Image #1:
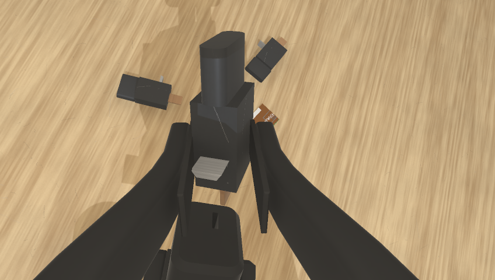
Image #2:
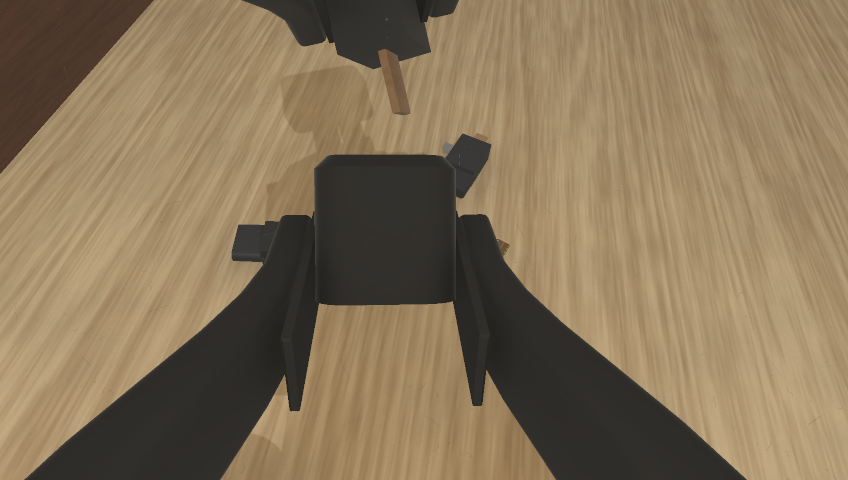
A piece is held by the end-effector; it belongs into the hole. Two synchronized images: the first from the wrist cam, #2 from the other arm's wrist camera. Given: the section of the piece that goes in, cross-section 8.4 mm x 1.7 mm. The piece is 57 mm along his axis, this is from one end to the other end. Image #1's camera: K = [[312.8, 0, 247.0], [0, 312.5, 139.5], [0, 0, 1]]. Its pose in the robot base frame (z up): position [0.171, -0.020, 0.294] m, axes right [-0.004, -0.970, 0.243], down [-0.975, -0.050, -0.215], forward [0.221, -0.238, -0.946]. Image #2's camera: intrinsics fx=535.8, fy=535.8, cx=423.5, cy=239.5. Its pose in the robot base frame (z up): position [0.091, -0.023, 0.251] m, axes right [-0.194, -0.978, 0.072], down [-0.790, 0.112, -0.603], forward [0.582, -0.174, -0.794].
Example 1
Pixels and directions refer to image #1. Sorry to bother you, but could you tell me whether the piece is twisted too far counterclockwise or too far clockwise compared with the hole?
Clockwise

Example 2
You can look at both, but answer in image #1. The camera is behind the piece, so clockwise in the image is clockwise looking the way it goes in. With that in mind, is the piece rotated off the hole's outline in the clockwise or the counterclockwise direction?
It's rotated off in the clockwise direction.

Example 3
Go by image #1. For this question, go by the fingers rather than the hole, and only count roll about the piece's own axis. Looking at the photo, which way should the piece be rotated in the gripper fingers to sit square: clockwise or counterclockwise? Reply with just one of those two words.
counterclockwise

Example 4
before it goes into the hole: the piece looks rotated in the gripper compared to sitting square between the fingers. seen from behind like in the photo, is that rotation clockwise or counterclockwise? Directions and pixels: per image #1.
clockwise

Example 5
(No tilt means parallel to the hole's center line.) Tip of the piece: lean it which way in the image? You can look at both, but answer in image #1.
Left

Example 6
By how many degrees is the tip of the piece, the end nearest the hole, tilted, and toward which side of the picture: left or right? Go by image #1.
13° to the right

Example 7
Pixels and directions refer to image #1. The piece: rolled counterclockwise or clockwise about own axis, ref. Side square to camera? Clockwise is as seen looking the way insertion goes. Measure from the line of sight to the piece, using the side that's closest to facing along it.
Clockwise

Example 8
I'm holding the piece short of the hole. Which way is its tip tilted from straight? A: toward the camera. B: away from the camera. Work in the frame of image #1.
B

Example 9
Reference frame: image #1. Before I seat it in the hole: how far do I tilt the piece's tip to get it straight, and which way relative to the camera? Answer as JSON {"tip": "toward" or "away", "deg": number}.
{"tip": "toward", "deg": 6}
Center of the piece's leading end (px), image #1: [225, 198]
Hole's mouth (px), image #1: [215, 220]
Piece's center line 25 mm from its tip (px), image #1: [225, 138]
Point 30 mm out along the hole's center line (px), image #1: [233, 152]
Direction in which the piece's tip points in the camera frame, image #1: [-0.03, 0.87, 0.50]
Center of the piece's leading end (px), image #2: [402, 113]
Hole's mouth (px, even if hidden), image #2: [394, 166]
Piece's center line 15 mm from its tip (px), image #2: [384, 39]
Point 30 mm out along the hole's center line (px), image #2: [393, 17]
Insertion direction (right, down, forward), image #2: [0.00, 1.00, 0.04]
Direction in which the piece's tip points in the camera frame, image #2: [0.23, 0.97, 0.12]
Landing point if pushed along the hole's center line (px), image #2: [402, 166]
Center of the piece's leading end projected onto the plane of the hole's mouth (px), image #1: [219, 220]

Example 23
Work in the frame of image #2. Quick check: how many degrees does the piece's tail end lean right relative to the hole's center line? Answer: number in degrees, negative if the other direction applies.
-13

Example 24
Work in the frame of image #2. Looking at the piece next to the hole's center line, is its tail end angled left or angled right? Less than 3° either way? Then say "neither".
Left
